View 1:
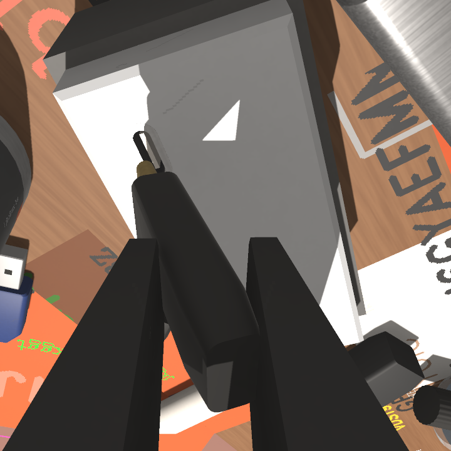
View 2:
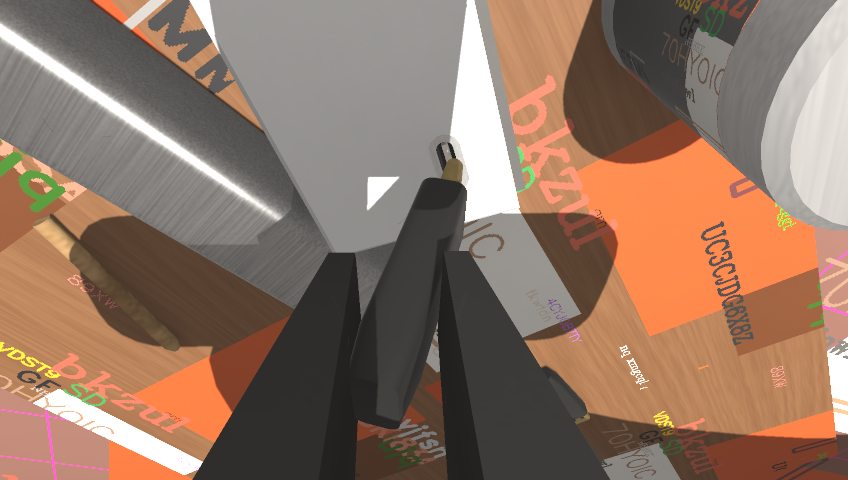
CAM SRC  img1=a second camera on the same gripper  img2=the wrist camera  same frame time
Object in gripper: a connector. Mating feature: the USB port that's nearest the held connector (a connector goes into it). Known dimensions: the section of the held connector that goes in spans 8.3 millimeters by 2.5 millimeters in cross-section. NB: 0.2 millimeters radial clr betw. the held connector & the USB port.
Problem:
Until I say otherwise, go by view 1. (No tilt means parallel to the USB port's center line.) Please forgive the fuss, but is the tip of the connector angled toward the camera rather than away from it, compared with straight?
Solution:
No
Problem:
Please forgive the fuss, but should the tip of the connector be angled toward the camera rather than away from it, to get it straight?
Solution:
Yes
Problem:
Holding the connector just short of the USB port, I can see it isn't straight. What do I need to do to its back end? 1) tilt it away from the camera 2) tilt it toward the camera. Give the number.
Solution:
1
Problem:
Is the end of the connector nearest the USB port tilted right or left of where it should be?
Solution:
left
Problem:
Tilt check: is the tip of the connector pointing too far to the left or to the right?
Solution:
left
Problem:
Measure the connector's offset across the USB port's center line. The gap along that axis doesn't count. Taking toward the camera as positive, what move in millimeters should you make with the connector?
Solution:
1.2 mm
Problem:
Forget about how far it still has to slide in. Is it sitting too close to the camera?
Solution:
No
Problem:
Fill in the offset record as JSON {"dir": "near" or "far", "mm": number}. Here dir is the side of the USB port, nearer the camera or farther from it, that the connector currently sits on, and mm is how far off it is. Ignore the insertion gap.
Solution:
{"dir": "far", "mm": 1.2}
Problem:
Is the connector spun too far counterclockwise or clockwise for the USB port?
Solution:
Clockwise
